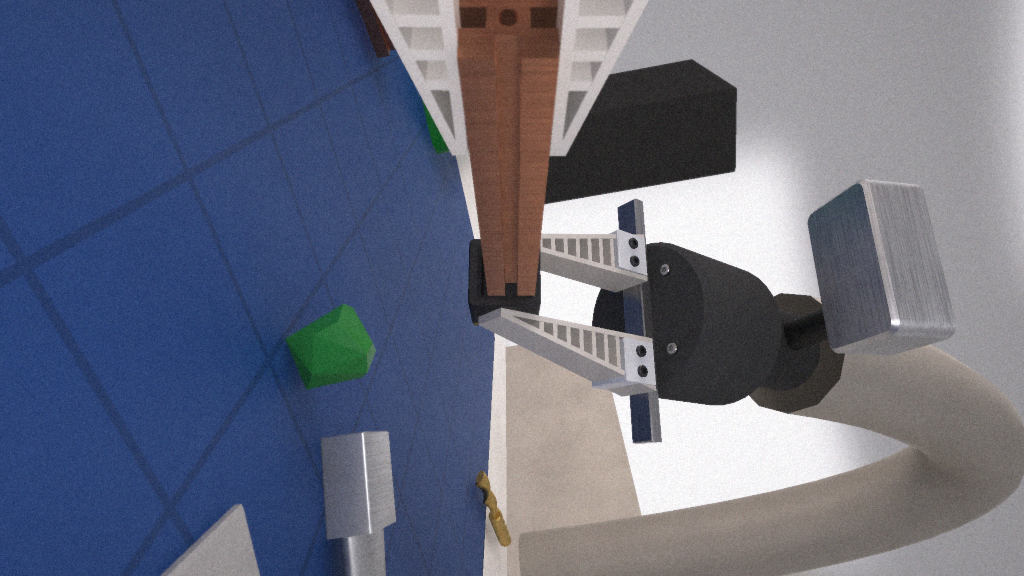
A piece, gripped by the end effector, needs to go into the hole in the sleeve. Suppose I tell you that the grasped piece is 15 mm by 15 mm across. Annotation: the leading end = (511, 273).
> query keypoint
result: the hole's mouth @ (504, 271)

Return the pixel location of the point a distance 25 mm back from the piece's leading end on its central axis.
(511, 242)
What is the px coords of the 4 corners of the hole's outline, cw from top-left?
(481, 250), (527, 250), (528, 293), (480, 293)
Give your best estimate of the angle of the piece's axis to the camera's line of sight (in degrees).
20.7
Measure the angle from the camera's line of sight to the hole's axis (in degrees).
20.8
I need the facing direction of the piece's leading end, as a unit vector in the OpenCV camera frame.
[0.00, 0.32, 0.95]
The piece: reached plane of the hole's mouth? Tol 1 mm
No
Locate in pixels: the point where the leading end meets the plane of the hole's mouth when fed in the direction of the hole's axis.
(511, 285)
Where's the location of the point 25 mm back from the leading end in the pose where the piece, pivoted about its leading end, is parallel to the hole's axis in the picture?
(511, 242)
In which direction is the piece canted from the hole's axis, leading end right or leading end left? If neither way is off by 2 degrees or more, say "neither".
neither
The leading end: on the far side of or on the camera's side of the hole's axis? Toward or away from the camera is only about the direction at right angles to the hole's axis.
Camera's side
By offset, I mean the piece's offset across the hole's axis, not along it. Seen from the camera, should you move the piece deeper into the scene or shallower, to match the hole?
Deeper
